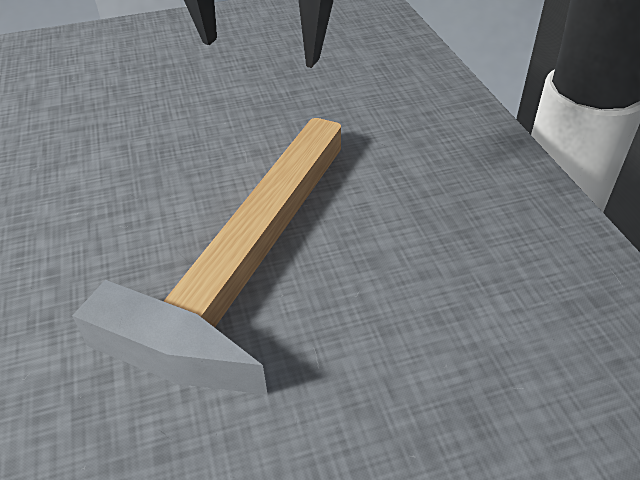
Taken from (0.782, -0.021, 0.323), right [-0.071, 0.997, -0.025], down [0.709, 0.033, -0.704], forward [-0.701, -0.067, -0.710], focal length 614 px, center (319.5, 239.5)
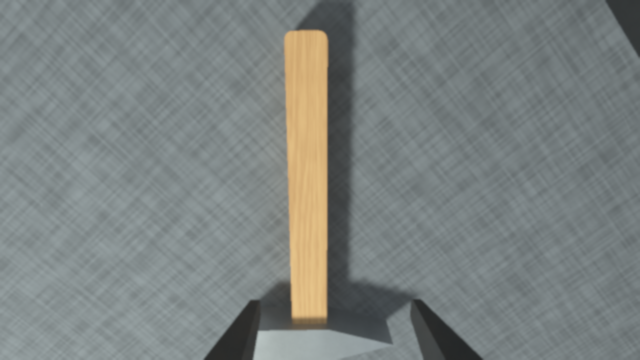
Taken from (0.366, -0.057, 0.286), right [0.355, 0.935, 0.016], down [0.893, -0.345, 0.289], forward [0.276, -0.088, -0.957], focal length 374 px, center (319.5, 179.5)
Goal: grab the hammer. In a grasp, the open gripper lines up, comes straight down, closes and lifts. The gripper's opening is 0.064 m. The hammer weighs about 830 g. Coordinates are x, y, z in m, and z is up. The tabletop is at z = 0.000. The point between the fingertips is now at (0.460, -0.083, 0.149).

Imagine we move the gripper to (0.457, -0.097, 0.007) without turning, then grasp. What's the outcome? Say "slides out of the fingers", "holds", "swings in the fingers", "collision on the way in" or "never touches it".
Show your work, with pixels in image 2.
Open fingertips: (267, 198) and (348, 198)
Their height above the table: 0.007 m
Way in: clear.
The fingers overlap it by 0.017 m from their tips.
Width at the pads: 0.028 m
Once gripped, the pads press on it head-on.
Weight: about 830 g
Center of mass: (305, 319), 0.106 m horizontally from the middle of where it's gripped
That's more twist than the pads can resist.
Answer: swings in the fingers

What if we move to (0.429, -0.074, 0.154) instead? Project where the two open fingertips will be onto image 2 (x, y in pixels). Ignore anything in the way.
(248, 241) and (412, 241)

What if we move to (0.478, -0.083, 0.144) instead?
(277, 331) and (418, 330)
